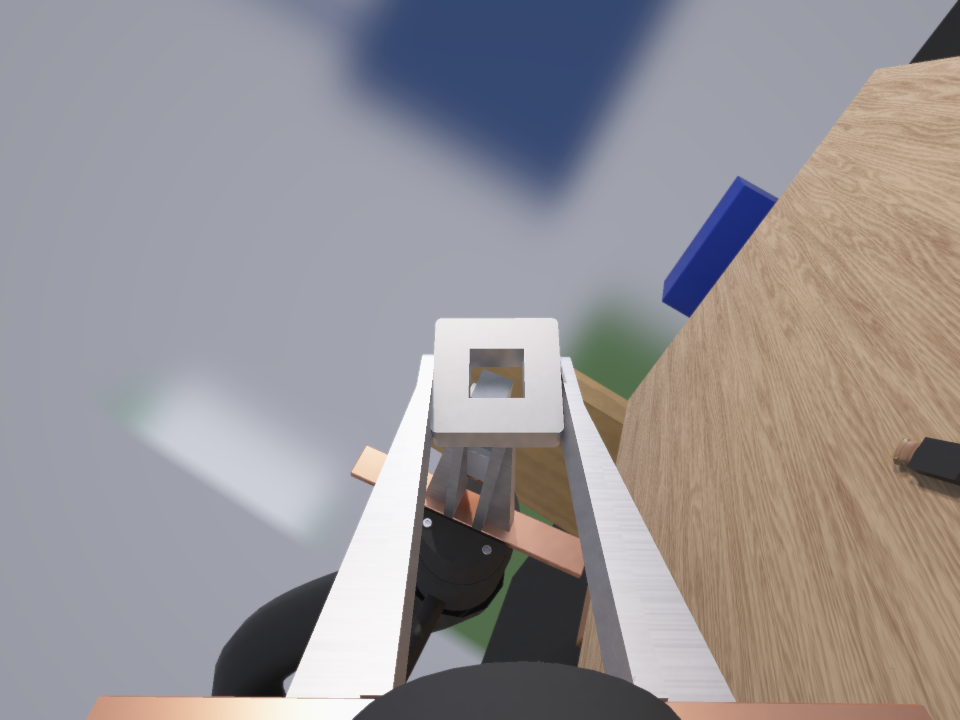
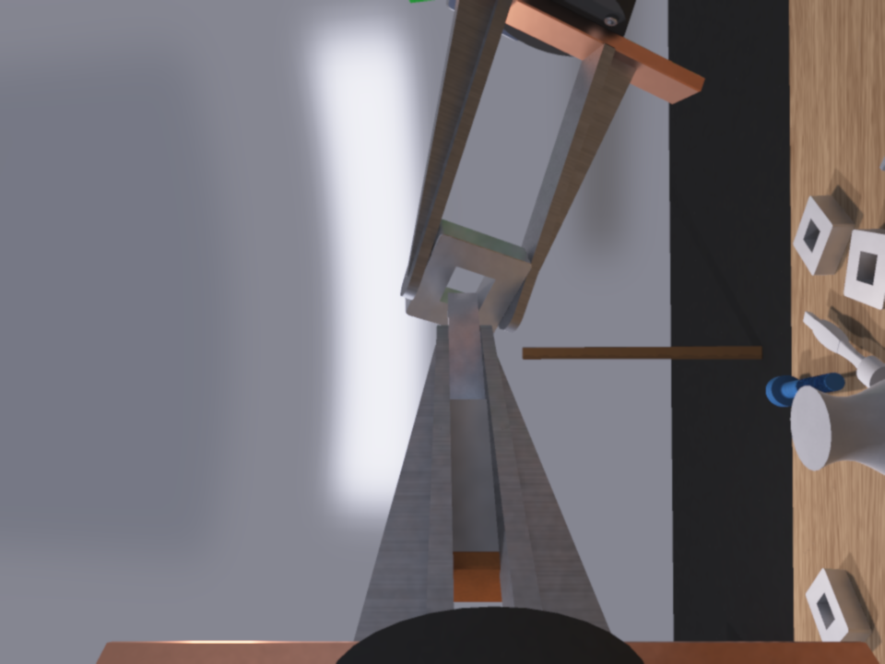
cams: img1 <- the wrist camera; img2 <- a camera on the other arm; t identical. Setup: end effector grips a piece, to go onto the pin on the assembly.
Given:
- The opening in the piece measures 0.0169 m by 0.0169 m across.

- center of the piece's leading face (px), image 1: (496,390)
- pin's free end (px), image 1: (492,389)
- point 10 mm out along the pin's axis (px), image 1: (493,378)
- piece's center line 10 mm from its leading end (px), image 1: (496,376)
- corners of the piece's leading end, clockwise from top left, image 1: (439,338), (554,338), (560,447), (433,447)
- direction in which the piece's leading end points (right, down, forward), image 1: [0.02, 0.47, 0.88]
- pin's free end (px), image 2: (462,304)
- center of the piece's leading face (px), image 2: (467,290)
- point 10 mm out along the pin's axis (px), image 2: (461,288)
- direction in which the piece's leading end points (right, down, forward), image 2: [0.07, 0.60, -0.80]
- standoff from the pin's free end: 6 mm
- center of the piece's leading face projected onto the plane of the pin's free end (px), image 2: (467,299)
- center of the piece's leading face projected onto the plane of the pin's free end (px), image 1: (495,396)

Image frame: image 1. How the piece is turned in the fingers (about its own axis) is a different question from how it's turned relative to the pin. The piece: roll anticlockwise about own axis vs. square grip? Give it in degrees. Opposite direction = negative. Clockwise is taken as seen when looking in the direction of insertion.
0

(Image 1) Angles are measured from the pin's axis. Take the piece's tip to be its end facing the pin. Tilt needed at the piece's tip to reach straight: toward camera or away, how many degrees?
Away, 5°

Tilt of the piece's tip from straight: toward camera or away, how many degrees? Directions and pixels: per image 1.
Toward, 5°

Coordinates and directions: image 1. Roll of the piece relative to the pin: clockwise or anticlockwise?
anticlockwise

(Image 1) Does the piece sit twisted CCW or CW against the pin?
It sits twisted 23° CCW.

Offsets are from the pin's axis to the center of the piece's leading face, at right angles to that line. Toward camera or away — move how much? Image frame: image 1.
3 mm away from the camera.

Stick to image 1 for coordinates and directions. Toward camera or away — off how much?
3 mm toward the camera.

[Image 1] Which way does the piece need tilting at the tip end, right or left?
Left

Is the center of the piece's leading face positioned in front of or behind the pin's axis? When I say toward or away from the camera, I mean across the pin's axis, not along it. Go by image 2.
in front

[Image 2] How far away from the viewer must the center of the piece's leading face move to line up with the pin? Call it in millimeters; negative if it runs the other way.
2

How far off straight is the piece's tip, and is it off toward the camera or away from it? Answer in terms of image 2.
3°, toward the camera

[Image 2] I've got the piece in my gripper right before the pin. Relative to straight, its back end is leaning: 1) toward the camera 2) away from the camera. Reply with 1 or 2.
2
